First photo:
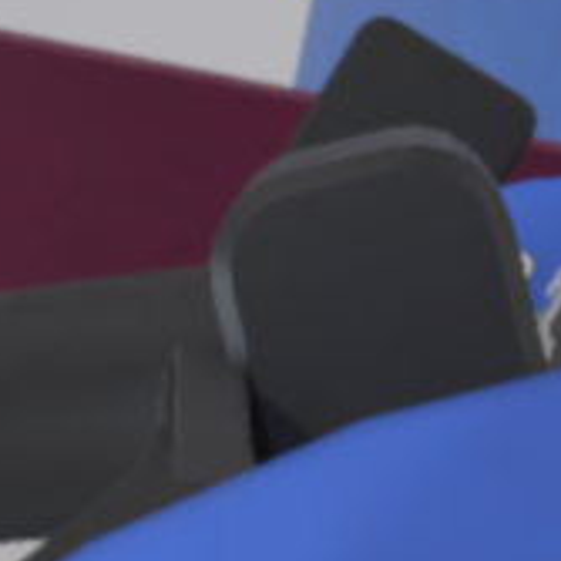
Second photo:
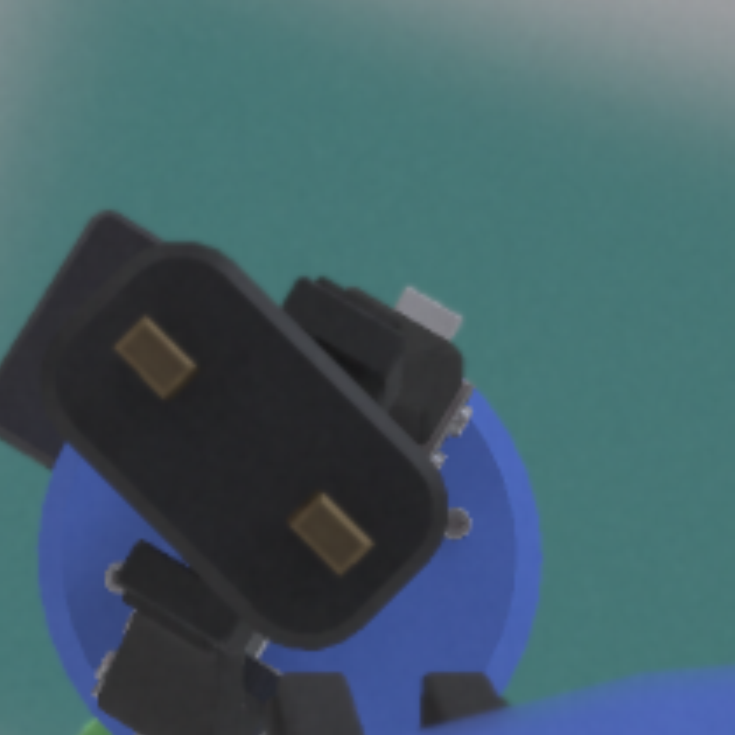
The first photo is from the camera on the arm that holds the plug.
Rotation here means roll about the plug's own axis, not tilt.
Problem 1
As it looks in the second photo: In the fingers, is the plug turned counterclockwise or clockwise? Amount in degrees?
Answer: Clockwise, 13.8°

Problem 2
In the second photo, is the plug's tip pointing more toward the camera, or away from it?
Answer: Toward

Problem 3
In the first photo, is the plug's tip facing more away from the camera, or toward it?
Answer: Away

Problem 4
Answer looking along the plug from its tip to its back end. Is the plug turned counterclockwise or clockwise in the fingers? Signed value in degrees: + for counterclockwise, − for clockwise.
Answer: -13.8

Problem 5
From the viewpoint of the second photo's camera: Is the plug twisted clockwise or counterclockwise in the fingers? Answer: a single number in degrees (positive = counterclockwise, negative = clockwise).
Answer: -13.8
